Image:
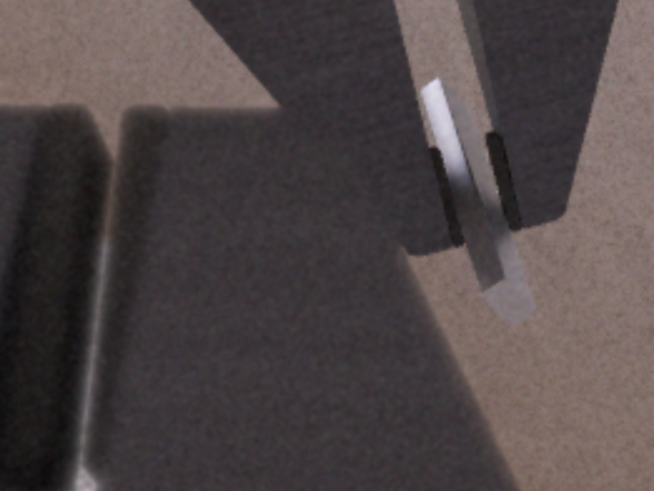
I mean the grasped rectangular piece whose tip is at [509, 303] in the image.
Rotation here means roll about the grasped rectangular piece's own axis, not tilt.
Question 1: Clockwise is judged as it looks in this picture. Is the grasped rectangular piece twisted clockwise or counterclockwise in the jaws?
Counterclockwise
